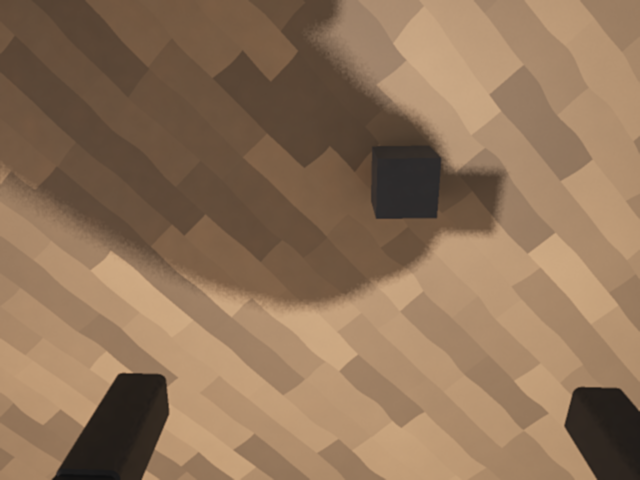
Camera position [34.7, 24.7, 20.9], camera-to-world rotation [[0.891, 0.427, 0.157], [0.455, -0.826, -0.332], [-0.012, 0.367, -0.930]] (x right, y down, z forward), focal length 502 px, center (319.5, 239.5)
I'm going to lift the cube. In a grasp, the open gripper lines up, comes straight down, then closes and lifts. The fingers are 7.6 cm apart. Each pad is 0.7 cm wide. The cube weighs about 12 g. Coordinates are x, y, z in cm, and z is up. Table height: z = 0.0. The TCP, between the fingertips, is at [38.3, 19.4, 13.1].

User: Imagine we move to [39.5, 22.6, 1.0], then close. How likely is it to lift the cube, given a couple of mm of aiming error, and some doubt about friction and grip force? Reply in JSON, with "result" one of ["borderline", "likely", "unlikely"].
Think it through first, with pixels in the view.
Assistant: Open fingertips: [313, 149] and [504, 155]
Their height above the table: 1.0 cm
Way in: clear.
The fingers overlap it by 1.4 cm from their tips.
Width at the pads: 2.3 cm
Once gripped, the pads press on it head-on.
Weight: about 12 g
Center of mass: [403, 181], 1.1 cm horizontally from the middle of where it's gripped
The pads can hold that.
Answer: {"result": "likely"}

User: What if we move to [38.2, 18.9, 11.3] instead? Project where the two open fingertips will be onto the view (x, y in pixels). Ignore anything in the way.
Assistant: [178, 355] and [512, 365]

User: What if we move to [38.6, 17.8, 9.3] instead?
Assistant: [199, 352] and [477, 360]

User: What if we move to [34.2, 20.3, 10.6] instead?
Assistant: [38, 221] and [387, 231]
